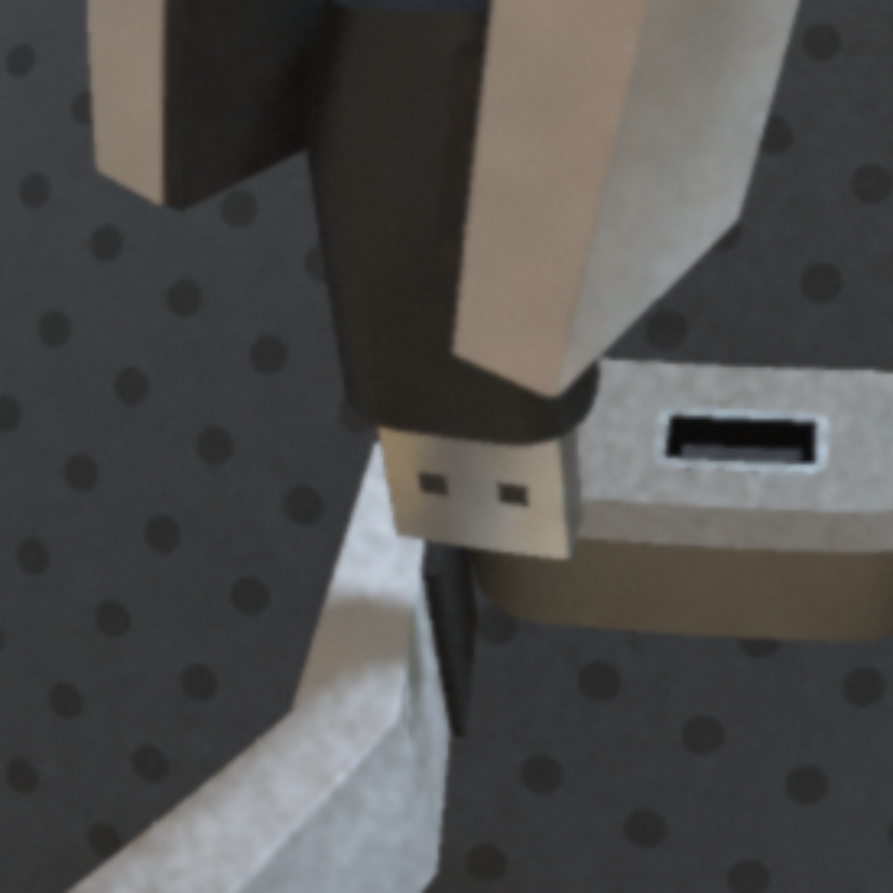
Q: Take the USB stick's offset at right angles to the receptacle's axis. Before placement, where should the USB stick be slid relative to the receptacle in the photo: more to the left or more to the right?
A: It should be slid more to the right.
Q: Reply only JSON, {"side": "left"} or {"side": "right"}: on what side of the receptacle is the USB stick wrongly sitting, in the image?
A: {"side": "left"}
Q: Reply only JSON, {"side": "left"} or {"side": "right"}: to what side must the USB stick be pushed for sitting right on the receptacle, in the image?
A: {"side": "right"}
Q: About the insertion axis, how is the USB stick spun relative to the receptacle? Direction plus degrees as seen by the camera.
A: CW 3°
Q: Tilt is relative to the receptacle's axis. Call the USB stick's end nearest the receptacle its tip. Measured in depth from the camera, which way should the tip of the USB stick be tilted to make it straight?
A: Away from the camera
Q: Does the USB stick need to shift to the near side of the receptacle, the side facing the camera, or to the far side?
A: far
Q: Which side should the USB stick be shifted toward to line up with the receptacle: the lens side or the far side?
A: the far side
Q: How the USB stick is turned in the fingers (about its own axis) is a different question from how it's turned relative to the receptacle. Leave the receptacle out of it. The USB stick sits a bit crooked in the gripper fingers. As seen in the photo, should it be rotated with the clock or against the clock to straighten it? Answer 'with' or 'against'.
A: with
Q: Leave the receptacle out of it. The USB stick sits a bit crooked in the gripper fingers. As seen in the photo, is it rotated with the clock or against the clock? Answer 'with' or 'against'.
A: against
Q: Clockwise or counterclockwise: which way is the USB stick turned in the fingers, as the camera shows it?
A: counterclockwise
